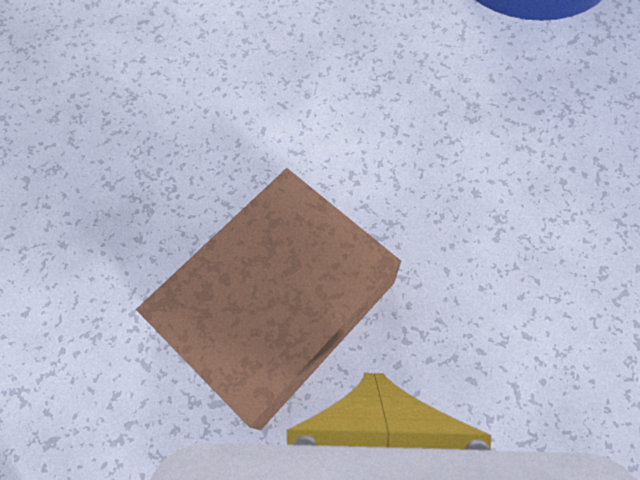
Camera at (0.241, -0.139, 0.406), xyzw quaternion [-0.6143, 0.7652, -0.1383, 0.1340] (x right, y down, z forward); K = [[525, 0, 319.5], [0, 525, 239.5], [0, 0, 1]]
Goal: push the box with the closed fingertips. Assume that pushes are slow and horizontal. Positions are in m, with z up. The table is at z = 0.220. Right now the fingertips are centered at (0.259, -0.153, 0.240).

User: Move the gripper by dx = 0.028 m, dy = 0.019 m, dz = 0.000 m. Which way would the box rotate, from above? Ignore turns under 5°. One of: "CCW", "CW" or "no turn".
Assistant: no turn
